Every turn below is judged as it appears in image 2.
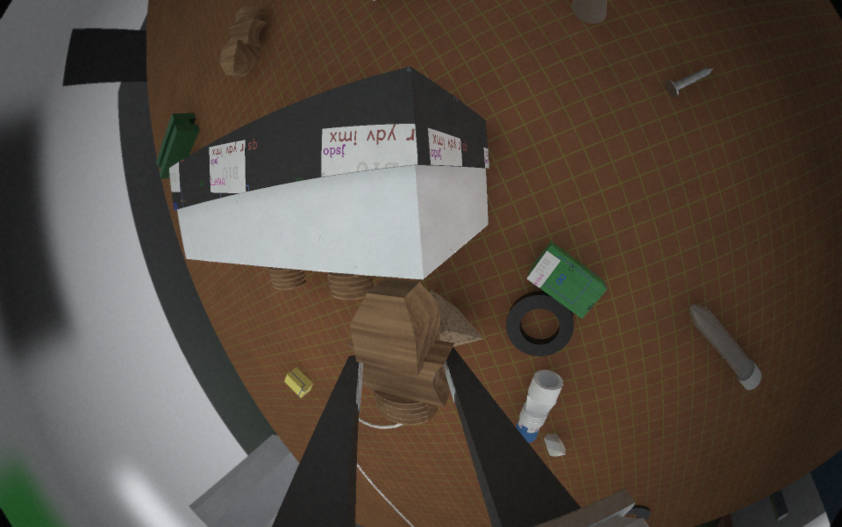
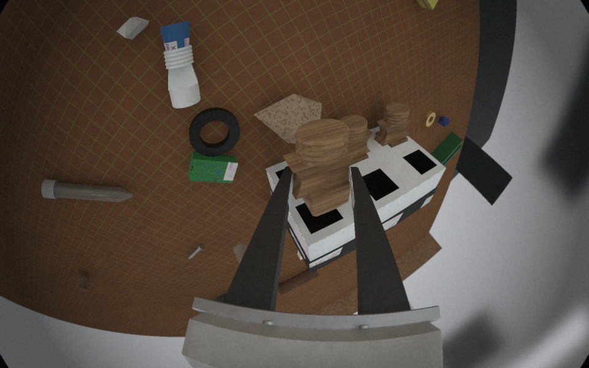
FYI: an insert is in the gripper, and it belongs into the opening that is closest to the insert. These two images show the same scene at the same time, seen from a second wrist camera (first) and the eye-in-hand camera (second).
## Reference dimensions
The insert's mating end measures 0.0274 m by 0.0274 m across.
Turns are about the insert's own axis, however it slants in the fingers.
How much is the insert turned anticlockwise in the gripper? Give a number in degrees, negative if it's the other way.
28
